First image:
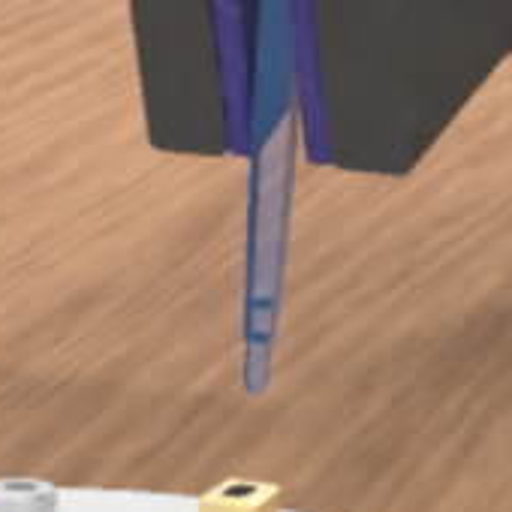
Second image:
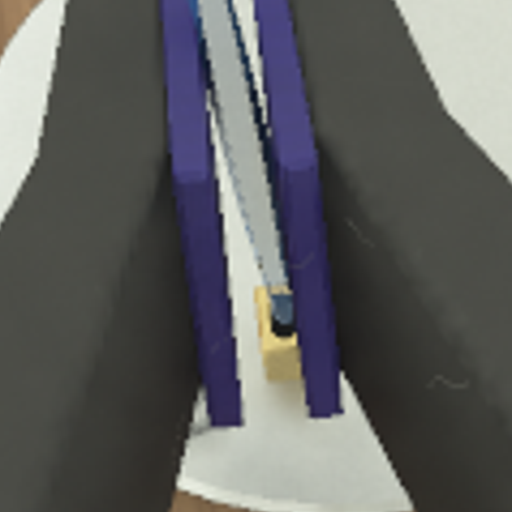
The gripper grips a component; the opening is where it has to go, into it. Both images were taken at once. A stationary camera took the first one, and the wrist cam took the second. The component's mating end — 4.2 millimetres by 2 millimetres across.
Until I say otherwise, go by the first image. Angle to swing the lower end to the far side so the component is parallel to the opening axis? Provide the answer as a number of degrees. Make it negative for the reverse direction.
-1
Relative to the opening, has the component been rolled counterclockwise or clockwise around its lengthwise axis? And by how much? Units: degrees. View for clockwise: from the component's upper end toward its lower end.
Counterclockwise, 12°
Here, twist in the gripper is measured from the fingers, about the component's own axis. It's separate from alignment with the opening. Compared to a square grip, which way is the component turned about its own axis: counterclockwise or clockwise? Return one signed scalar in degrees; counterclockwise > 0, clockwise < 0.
+12
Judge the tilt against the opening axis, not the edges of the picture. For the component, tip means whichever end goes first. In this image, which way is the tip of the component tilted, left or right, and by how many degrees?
Left, 2 degrees
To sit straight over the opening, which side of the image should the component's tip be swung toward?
Right
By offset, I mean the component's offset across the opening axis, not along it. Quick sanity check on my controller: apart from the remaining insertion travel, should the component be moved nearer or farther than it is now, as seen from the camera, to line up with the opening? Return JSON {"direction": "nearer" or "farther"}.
{"direction": "nearer"}
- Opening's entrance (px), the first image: (239, 490)
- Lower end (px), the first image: (256, 392)
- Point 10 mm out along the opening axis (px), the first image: (242, 377)
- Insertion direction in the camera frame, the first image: [-0.07, 0.93, 0.36]
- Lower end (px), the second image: (283, 310)
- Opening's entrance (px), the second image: (283, 316)
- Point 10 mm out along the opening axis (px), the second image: (275, 262)
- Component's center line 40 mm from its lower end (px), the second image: (223, 51)
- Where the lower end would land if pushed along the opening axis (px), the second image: (289, 352)
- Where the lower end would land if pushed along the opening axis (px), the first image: (253, 480)
